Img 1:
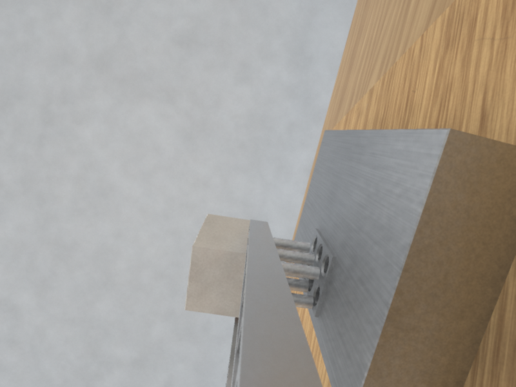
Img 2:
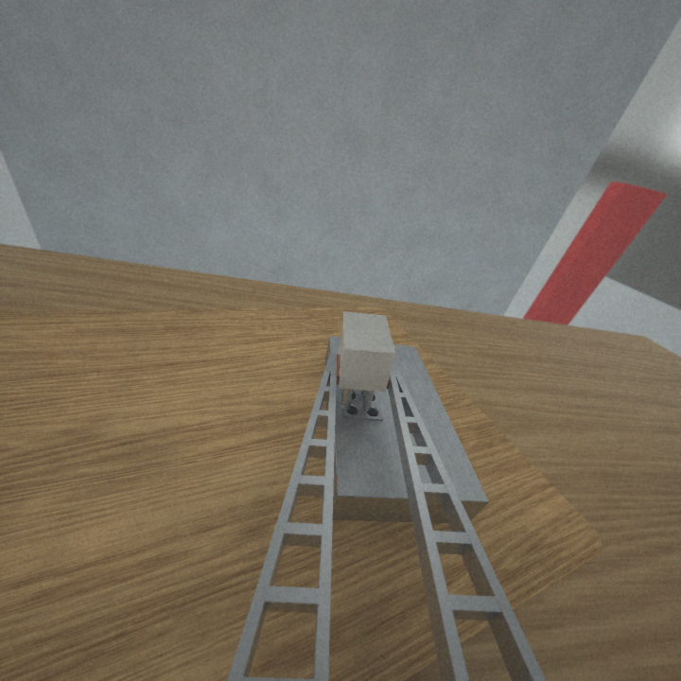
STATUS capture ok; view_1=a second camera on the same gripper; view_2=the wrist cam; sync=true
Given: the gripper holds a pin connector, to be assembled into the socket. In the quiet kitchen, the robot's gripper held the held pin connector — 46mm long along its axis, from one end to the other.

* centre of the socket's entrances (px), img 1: (315, 267)
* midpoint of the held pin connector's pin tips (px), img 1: (310, 273)
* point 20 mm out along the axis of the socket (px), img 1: (266, 256)
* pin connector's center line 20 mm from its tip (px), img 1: (261, 266)
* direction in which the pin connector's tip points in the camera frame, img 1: [0.99, 0.15, 0.04]
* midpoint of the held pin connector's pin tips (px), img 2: (355, 392)
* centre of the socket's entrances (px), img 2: (360, 395)
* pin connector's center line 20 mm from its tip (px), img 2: (360, 368)
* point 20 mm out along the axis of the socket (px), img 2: (368, 371)
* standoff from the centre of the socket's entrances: 0.9 mm
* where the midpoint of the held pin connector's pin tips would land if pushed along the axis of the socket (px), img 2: (355, 393)
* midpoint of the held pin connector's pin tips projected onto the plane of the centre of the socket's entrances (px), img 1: (312, 273)

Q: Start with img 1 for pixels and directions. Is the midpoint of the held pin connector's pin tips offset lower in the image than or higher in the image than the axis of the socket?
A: lower

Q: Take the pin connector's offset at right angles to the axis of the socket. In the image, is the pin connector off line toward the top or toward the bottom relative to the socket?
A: Toward the bottom

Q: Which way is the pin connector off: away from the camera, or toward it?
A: away

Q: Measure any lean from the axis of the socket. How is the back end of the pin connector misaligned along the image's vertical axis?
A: Tilted down

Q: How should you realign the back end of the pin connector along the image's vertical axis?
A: Tilt it up

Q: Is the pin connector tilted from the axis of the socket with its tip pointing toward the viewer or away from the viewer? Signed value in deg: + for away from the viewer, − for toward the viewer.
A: -2

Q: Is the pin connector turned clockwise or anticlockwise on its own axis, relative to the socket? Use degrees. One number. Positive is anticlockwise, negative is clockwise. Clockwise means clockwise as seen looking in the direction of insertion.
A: -4

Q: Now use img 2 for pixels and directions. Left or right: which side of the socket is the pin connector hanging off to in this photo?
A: left
